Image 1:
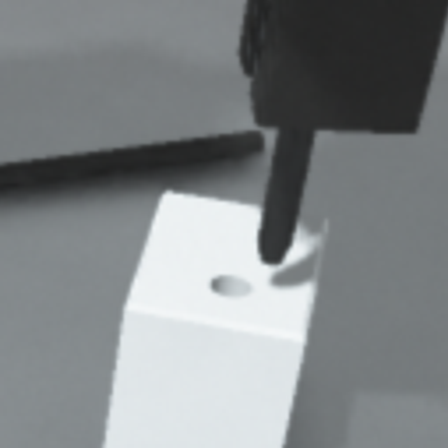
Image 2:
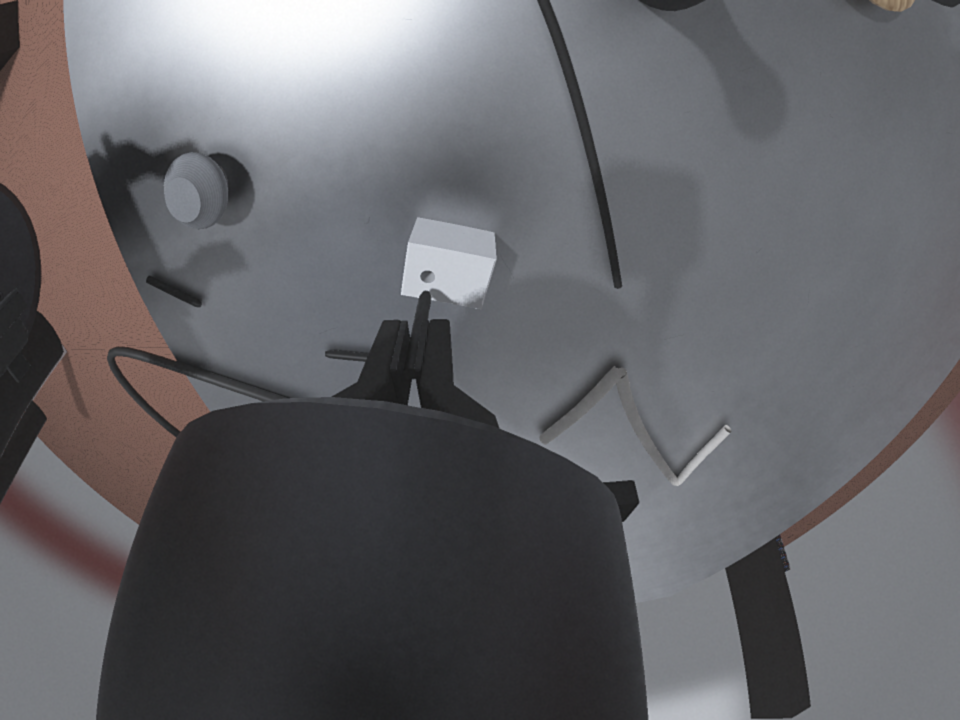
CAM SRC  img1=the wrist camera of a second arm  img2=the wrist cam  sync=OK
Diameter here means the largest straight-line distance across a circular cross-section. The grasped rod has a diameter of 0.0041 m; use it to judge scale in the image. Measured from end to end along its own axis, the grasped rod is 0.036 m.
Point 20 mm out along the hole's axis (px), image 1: (259, 132)
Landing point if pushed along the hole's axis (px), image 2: (427, 286)
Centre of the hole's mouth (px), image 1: (230, 286)
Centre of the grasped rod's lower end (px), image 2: (426, 293)
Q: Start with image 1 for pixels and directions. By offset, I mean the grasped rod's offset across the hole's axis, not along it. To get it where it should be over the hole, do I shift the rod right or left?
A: left
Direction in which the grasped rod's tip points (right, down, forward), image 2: [0.00, -0.70, 0.72]
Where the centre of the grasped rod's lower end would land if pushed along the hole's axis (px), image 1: (265, 289)
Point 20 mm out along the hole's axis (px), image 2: (419, 313)
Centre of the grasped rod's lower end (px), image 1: (271, 259)
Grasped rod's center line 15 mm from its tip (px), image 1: (294, 143)
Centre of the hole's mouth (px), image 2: (427, 276)
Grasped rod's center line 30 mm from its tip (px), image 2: (413, 358)
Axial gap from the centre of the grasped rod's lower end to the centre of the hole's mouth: 4.1 mm
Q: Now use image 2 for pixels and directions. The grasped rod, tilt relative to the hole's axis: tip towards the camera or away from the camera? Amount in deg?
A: 0.0°
